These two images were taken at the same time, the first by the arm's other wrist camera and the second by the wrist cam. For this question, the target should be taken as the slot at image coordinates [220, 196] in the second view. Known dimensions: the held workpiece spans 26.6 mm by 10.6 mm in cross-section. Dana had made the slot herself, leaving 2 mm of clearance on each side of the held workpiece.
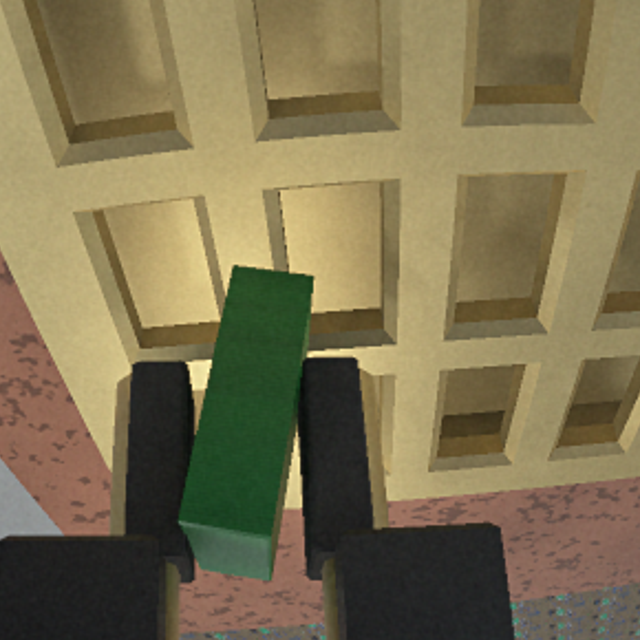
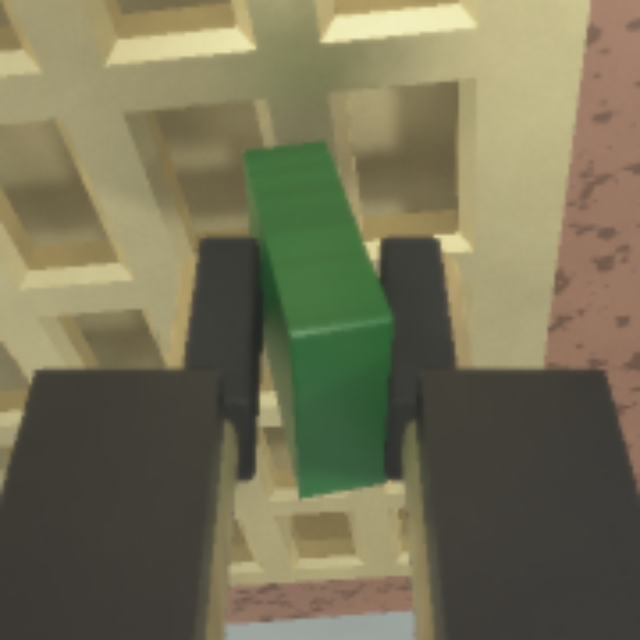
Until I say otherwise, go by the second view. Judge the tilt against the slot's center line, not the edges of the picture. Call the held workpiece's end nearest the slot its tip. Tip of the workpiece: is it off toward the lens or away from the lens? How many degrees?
Away from the lens, 14°
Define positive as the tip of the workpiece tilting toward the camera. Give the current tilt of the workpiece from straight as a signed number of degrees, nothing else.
-14
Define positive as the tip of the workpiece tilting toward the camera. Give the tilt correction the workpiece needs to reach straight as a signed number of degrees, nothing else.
14
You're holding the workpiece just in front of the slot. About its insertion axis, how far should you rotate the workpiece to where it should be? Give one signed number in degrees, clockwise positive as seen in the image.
-7°
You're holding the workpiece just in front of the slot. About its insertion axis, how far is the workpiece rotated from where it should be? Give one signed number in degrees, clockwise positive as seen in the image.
+7°
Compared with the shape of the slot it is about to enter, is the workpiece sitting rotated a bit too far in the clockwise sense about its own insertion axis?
Yes
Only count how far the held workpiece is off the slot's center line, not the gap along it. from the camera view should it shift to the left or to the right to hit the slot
to the left
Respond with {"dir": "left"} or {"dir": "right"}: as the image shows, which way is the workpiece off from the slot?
{"dir": "right"}
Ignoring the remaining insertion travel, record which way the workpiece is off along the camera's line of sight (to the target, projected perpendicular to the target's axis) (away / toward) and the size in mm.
Toward, 2 mm
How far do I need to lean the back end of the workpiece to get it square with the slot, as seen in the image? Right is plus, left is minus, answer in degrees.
-9°
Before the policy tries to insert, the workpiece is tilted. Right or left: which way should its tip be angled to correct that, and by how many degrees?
Right, 9 degrees
